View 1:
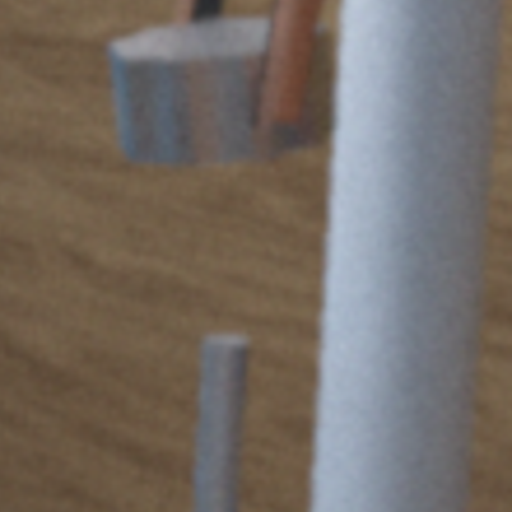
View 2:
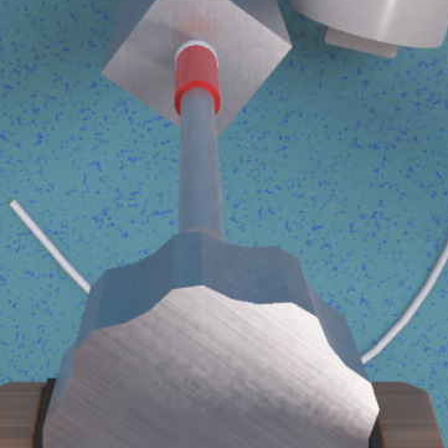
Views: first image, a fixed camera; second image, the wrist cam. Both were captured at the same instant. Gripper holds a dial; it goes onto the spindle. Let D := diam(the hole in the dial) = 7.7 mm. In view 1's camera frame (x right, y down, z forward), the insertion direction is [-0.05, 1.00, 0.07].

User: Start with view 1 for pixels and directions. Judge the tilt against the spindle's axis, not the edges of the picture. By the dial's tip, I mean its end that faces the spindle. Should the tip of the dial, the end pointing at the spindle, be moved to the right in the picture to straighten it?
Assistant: No

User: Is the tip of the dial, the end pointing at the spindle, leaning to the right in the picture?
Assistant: Yes

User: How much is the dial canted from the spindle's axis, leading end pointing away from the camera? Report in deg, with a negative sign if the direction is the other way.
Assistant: +3

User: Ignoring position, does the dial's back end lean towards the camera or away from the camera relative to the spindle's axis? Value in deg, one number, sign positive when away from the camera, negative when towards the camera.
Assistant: -3

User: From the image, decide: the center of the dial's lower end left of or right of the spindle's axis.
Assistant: left

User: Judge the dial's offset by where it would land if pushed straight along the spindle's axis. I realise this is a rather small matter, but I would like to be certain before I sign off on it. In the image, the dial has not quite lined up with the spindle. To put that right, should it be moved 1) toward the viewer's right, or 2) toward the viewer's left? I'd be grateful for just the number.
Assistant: 1
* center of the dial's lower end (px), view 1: [228, 141]
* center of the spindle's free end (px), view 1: [226, 339]
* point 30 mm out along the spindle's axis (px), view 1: [236, 156]
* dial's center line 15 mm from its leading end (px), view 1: [219, 50]
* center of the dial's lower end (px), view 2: [208, 369]
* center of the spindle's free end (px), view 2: [201, 248]
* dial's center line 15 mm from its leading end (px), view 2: [211, 435]
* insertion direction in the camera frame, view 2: [0.00, -0.32, 0.95]
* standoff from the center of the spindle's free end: 32.3 mm
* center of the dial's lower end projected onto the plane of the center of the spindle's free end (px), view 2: [204, 240]
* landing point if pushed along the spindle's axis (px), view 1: [217, 339]

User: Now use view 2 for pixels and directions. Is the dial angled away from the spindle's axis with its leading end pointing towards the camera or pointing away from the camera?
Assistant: away

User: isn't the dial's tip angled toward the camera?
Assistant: no
